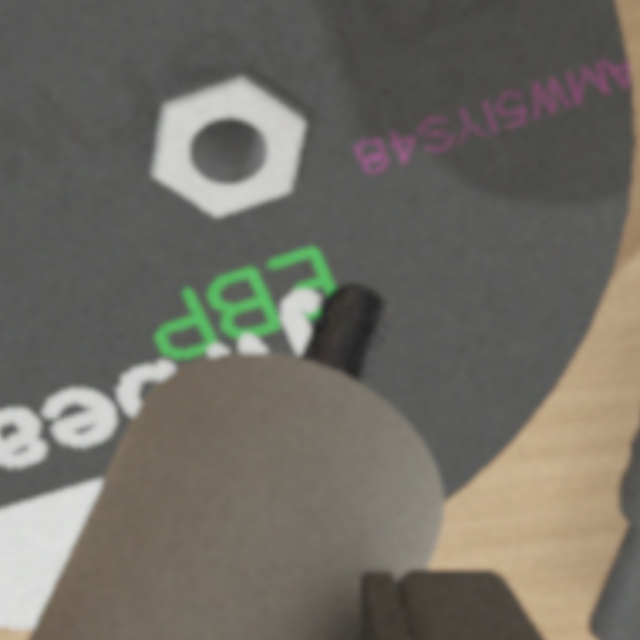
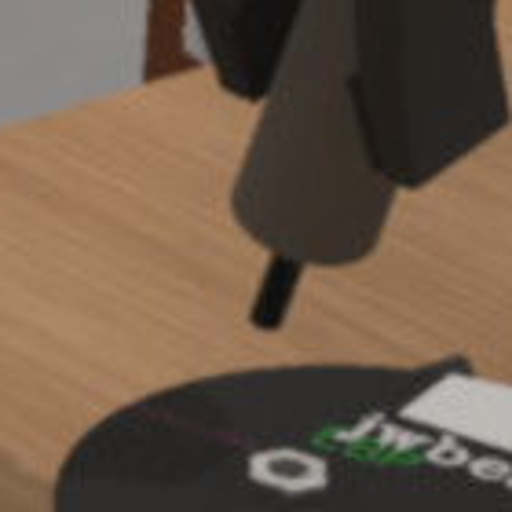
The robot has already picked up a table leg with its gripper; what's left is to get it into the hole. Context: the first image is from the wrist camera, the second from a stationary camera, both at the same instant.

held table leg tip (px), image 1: [357, 310]
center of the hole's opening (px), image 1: [228, 151]
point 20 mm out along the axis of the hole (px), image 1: [232, 280]
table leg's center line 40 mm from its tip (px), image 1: [220, 633]
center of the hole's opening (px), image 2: [288, 468]
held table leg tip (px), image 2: [265, 321]
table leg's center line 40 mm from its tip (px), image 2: [335, 134]
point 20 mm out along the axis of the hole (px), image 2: [298, 362]
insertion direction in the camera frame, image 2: [-0.02, 0.86, 0.51]
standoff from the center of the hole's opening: 23.1 mm
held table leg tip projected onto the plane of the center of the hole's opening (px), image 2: [253, 441]
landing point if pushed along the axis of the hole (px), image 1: [343, 159]
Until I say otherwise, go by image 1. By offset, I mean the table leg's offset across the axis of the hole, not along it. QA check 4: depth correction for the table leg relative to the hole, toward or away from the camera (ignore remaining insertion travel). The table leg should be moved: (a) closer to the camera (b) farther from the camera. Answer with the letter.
a
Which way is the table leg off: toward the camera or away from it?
Away from the camera, 1.7 mm.
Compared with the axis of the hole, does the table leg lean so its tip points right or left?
right
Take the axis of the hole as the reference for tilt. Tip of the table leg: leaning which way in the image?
Right
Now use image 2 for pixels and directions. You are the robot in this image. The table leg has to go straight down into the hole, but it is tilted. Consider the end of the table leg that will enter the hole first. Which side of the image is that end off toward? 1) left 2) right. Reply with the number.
1
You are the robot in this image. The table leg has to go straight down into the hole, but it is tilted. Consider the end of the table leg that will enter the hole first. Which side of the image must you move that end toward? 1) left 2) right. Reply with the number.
2
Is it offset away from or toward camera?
Away
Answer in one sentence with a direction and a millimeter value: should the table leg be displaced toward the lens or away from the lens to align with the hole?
It should be displaced 8.5 mm toward the lens.
